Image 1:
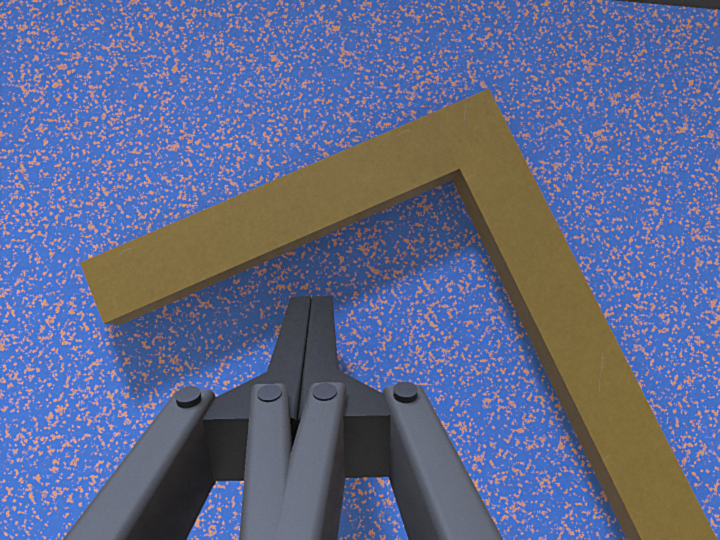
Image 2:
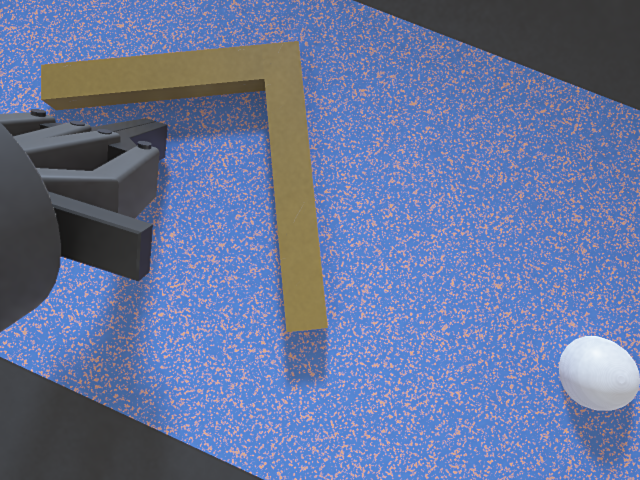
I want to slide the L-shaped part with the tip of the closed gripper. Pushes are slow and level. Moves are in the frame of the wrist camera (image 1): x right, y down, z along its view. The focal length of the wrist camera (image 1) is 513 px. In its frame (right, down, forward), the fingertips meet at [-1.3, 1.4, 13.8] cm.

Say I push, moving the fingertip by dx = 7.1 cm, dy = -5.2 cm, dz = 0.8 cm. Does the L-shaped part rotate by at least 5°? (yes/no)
yes

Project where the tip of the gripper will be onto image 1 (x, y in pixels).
[563, 136]

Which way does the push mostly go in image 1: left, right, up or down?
right

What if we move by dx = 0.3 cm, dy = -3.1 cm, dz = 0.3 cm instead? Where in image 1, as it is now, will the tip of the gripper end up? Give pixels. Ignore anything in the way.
[324, 207]
